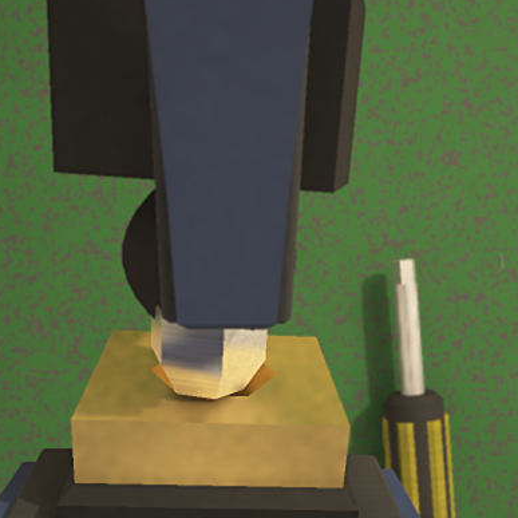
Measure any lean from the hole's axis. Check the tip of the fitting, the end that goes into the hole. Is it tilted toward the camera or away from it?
Toward the camera
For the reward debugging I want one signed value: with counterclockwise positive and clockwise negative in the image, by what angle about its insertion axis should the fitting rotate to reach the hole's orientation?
15°
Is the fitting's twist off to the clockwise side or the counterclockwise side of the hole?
clockwise
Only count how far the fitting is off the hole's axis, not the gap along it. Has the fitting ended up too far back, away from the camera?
No
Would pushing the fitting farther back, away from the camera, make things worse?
No
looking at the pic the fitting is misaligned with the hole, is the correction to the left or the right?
to the right
